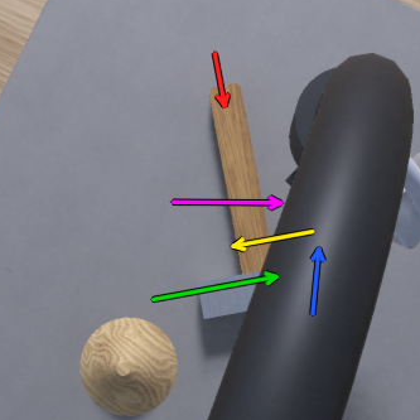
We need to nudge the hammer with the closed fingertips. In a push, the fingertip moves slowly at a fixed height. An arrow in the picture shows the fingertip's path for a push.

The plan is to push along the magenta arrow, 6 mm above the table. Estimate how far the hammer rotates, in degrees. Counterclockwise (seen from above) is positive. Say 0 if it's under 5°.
-36
